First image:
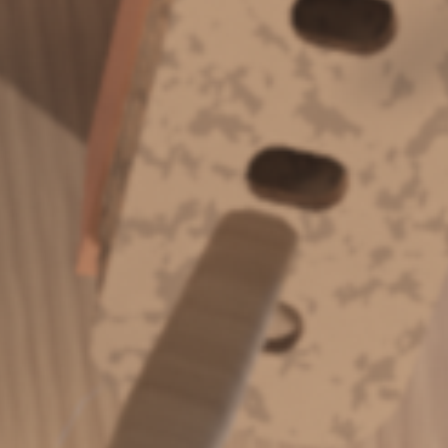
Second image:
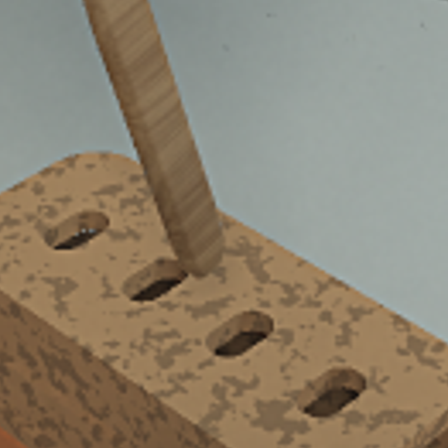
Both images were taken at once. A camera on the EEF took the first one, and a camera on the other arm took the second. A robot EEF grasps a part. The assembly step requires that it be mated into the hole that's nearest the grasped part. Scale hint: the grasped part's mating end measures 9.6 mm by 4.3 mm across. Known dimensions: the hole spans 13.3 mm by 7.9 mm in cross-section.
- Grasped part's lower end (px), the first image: (264, 222)
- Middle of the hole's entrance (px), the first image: (297, 178)
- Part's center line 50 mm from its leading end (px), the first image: (182, 406)
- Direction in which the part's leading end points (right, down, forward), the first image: [0.24, -0.35, 0.90]
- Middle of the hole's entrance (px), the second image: (239, 333)
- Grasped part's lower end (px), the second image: (207, 266)
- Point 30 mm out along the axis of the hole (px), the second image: (234, 192)
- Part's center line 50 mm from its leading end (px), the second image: (124, 28)
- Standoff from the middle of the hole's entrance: 17.8 mm
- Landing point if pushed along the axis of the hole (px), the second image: (212, 347)
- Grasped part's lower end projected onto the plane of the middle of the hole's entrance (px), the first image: (255, 162)
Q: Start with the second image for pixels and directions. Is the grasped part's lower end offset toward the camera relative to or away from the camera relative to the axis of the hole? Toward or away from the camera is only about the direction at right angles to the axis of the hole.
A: Toward
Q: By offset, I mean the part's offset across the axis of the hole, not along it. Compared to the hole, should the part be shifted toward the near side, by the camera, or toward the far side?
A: Toward the far side, 3.2 mm.
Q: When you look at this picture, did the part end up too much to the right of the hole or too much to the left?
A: left
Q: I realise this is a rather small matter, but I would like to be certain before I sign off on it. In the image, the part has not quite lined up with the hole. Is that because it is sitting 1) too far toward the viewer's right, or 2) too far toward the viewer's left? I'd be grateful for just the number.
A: 2
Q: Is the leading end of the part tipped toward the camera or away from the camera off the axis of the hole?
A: Away
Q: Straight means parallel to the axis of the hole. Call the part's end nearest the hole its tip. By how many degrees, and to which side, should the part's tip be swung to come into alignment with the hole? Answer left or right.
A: 11 degrees, left
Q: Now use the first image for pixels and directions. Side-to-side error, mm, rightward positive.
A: -4.8 mm
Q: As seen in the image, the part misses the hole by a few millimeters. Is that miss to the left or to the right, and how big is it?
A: To the left, 4.8 mm
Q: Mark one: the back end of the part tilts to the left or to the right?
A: left
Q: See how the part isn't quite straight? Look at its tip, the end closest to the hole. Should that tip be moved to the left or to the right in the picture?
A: Left
